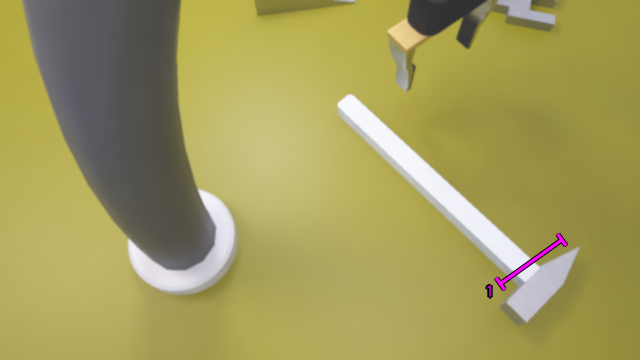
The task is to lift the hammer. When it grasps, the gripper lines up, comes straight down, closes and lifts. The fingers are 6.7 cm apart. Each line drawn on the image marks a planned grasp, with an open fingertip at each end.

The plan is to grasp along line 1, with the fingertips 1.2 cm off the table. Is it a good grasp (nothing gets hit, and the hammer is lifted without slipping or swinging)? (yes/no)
yes
